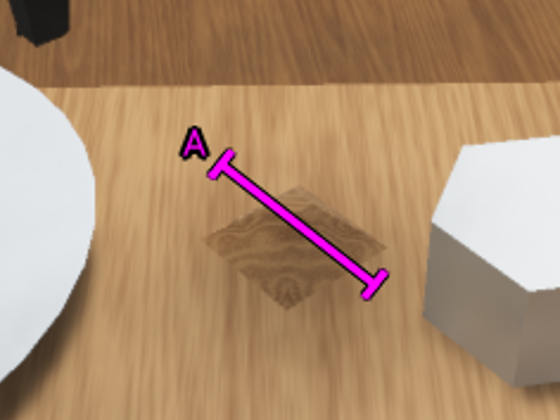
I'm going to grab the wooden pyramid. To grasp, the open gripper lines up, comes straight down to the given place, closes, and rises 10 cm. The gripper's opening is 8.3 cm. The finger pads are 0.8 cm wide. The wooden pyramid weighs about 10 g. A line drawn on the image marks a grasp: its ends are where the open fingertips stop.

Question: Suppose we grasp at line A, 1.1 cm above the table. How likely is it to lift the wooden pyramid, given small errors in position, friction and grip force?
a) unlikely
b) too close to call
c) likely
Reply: a
